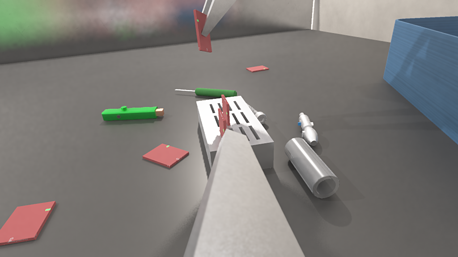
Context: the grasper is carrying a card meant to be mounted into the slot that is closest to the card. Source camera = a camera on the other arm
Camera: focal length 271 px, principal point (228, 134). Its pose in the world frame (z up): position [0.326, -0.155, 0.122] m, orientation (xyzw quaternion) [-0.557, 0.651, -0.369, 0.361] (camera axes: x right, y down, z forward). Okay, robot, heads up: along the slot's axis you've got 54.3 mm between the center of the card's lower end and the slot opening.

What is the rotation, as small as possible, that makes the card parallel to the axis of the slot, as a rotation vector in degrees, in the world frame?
[2, -18, 0]
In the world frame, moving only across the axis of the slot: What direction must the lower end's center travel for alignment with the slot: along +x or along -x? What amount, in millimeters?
Can't tell exactly from this view: somewhere between 2.0 mm -x and 9.0 mm +x. A closer look or another angle would help.
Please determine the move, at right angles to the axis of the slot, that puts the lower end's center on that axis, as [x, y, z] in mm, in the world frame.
[1.7, -1.0, 0.0]
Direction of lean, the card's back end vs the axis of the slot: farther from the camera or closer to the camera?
Farther
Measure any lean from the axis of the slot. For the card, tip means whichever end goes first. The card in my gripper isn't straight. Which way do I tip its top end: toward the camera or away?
Toward the camera.
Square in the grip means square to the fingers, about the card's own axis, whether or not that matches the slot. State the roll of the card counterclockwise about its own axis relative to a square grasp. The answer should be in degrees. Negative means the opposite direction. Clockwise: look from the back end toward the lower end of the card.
-29
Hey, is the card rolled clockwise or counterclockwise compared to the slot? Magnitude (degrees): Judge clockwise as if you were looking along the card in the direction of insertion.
Clockwise, 29°
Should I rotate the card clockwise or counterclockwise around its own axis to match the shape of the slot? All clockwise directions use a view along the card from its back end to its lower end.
Counterclockwise
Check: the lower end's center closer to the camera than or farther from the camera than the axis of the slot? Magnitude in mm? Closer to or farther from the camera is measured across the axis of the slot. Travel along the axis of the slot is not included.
Unclear from this view: probably between 4.0 mm closer and 7.0 mm farther. I'd look again from closer, or from another side.
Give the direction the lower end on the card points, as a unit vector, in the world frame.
[-0.31, -0.03, -0.95]
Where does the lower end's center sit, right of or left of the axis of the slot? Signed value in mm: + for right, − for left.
-1.0
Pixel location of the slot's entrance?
(212, 108)
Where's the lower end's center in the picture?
(205, 51)
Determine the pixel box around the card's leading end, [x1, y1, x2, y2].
[198, 50, 212, 52]
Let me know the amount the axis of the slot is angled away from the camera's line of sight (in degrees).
68°
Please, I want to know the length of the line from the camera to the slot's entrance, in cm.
26.4 cm
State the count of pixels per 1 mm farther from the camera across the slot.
0.4
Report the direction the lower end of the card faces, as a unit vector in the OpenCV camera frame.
[0.12, 0.98, 0.18]
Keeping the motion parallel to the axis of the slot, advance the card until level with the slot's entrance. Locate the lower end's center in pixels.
(211, 109)
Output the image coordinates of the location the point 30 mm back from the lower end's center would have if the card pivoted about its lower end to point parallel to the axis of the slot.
(202, 13)
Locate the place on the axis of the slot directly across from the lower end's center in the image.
(206, 51)
